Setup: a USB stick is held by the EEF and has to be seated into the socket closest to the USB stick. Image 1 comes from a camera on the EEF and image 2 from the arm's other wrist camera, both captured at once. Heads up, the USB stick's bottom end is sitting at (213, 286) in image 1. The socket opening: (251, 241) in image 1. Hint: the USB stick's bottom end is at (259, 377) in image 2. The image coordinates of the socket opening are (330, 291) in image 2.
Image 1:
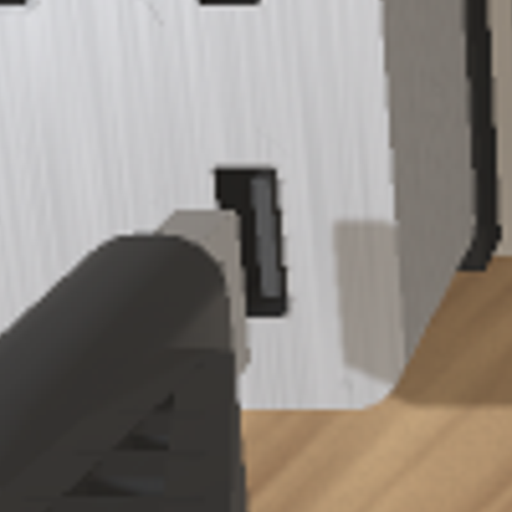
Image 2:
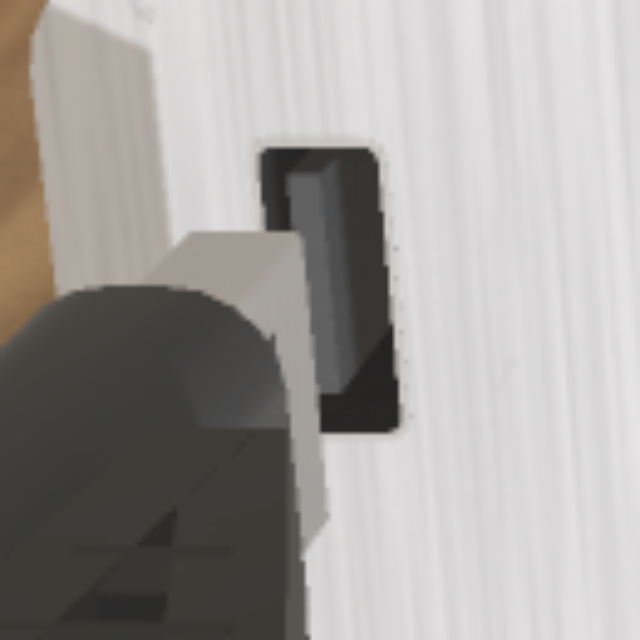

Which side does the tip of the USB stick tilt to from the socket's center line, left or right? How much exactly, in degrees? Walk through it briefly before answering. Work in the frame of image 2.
Tip at (259, 377)
10 mm back along its center line: (181, 473)
If it were straight, that would be at (181, 473)
The difference has a component of 0.1 px left
At about 27.62 px/mm, that's 0.1 / 27.62 = 0.0 mm
Its tail end leans asin(0.0 / 10) = 0° that way
=> 0°
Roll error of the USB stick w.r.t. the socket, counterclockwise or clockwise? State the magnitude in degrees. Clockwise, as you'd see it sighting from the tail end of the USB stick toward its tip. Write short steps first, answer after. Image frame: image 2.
Across its tip, its midline runs from (201, 377) to (317, 377)
Matched to the socket, that would run from (201, 377) to (317, 377)
So it's rolled about 0°
=> 0°
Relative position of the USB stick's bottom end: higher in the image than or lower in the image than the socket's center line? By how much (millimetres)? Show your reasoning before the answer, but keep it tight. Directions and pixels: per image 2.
Tip at (259, 377), socket at (330, 291)
Gap along the axis ≈ 10.4 mm
Pushed straight in, it lands at (330, 289)
Its miss has a component of 1.7 px up in the image
Scale that way ≈ 22.98 px/mm
Offset = 1.7 / 22.98 = 0.1 mm
=> higher, 0.1 mm
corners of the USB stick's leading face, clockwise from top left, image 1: (174, 208), (237, 208), (252, 362), (191, 362)
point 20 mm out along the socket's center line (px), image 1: (174, 331)
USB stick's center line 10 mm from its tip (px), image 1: (172, 334)
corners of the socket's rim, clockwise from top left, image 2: (256, 147), (377, 147), (402, 432), (284, 432)
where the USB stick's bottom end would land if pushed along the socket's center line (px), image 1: (251, 242)
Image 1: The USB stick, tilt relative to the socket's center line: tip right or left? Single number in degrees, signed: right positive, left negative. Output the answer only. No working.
0
